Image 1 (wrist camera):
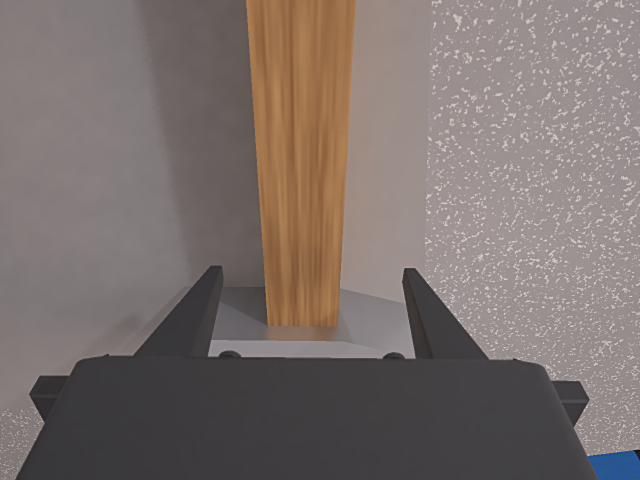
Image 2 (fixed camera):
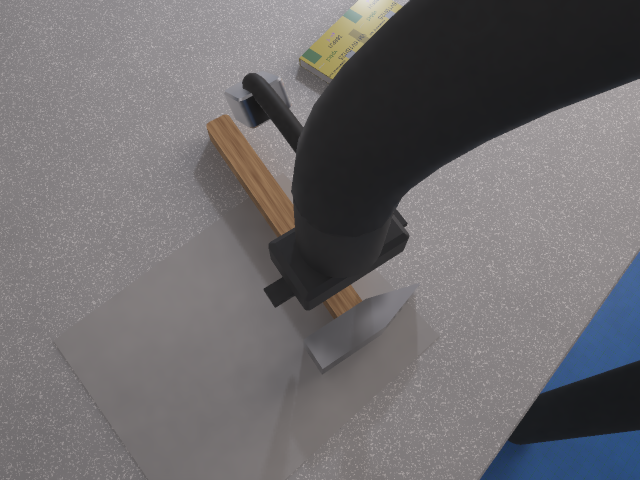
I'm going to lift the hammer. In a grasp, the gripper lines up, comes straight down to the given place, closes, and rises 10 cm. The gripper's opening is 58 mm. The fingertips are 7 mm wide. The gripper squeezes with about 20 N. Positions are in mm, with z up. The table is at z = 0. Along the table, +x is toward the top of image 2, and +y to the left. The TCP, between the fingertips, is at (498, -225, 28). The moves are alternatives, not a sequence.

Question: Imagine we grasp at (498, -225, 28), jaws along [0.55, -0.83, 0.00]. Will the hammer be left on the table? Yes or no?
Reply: Yes

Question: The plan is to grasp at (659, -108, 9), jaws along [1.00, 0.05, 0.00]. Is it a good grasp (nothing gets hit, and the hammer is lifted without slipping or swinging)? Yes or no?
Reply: No

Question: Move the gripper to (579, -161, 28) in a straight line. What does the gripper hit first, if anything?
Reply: Nothing

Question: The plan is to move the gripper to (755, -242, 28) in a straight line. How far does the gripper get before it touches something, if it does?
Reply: All the way

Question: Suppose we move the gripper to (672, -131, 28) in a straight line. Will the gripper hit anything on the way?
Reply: No.
